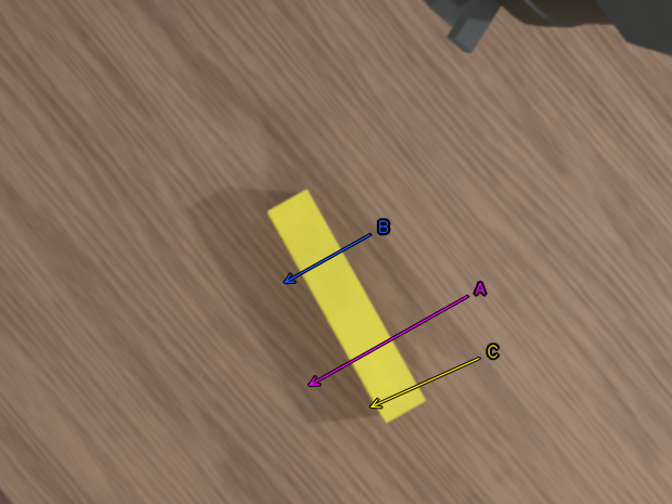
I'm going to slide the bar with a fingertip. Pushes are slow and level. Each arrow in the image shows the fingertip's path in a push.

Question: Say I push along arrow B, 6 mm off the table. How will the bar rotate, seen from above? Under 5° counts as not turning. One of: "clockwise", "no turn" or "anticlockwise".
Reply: anticlockwise
